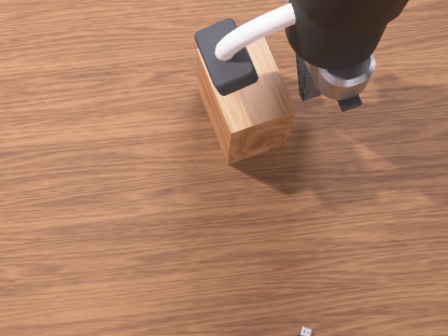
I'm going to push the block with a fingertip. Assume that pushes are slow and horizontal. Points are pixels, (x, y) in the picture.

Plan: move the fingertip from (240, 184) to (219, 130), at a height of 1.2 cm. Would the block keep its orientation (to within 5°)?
No
